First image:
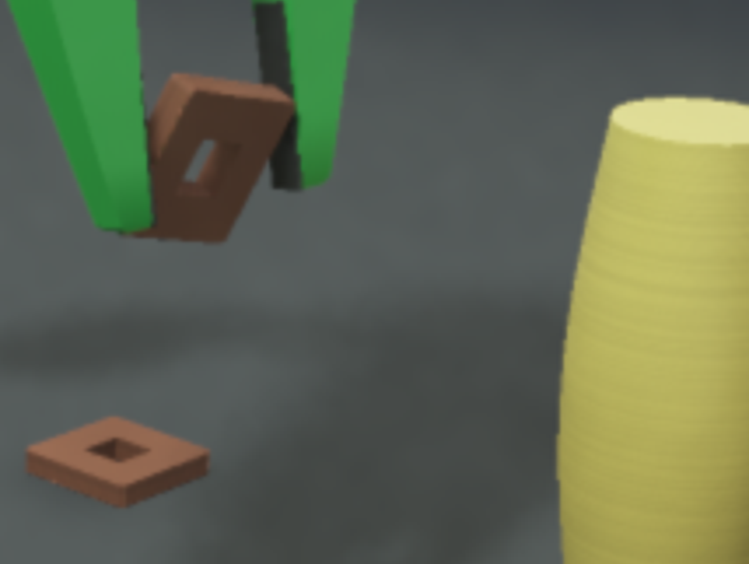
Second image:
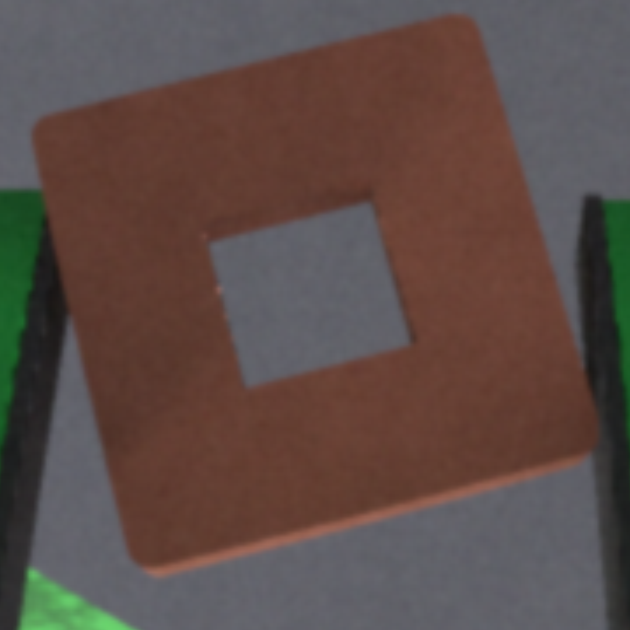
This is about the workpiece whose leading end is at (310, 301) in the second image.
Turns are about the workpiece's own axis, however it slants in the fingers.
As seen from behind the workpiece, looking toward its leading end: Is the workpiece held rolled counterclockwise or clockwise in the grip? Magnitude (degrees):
counterclockwise, 16 degrees

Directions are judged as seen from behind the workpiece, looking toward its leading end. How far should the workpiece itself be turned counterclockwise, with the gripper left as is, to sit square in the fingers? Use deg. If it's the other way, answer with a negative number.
-16

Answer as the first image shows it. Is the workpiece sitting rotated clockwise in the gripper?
yes

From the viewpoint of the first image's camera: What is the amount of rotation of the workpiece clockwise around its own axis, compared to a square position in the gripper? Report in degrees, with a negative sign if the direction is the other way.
16
